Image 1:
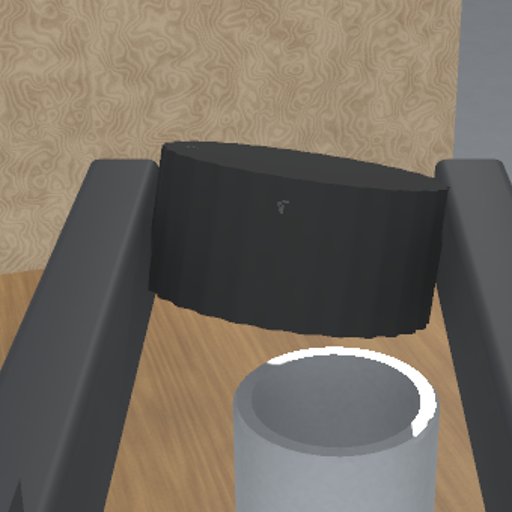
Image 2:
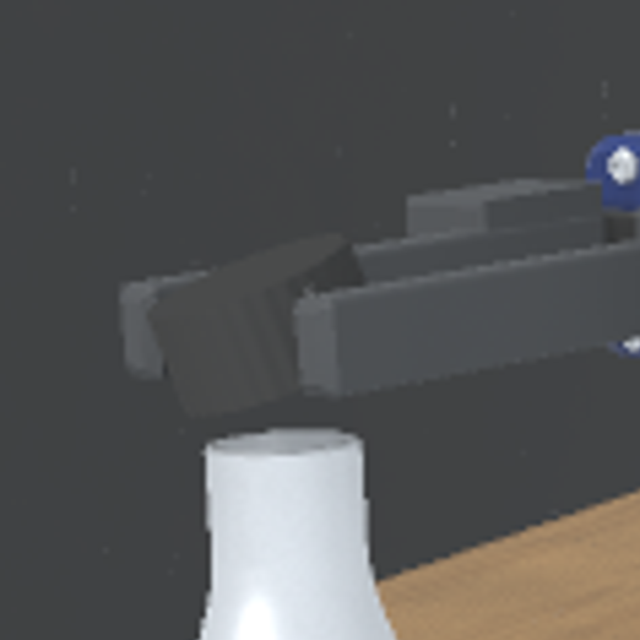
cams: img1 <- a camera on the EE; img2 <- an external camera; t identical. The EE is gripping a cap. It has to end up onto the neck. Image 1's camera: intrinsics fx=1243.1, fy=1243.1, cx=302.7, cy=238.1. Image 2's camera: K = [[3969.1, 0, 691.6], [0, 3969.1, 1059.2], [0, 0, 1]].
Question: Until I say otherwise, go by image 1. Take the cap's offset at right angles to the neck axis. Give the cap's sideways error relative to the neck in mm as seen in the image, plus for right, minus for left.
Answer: -5.1 mm
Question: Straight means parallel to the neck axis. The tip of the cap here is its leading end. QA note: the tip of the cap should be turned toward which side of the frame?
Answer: Right
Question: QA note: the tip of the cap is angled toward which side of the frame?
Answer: Left
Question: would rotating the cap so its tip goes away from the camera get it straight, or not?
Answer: yes
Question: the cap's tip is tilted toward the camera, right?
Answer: yes
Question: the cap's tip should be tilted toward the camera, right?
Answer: no
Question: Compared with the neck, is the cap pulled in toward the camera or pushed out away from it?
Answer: Pushed out
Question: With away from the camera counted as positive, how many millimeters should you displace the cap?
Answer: -2.9 mm
